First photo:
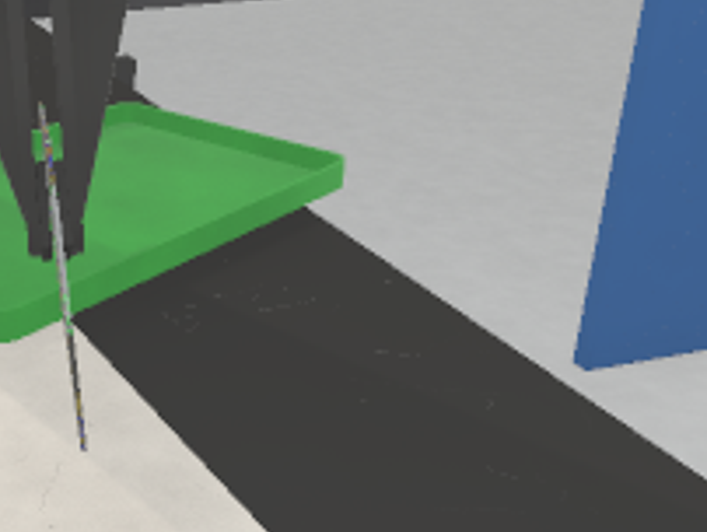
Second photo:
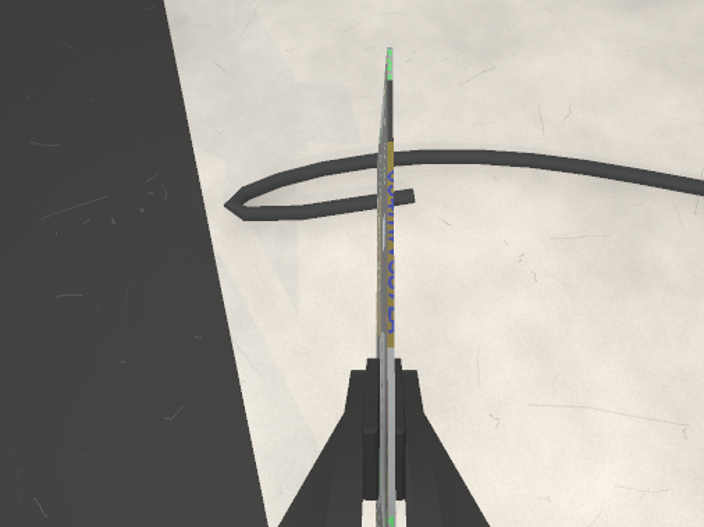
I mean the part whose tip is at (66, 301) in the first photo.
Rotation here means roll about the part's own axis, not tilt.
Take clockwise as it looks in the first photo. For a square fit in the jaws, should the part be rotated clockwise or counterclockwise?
Clockwise

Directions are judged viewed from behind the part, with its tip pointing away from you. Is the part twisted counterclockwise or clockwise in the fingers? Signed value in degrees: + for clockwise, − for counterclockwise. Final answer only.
2.5

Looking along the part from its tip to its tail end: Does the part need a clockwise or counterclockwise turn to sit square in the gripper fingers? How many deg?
2.5° clockwise

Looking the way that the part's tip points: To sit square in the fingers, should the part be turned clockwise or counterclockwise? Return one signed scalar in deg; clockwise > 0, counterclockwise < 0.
-2.5
